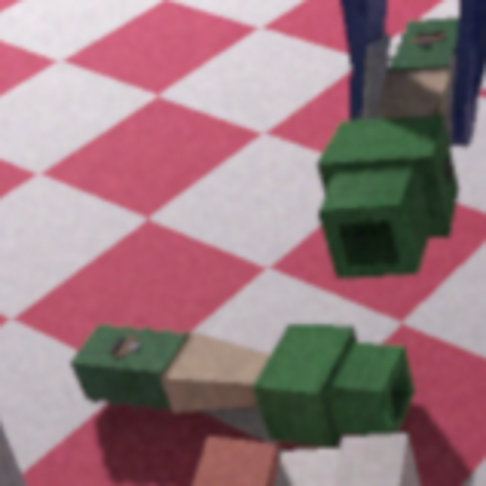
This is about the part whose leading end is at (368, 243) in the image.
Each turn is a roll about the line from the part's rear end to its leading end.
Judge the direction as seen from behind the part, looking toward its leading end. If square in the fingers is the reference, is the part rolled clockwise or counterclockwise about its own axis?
clockwise
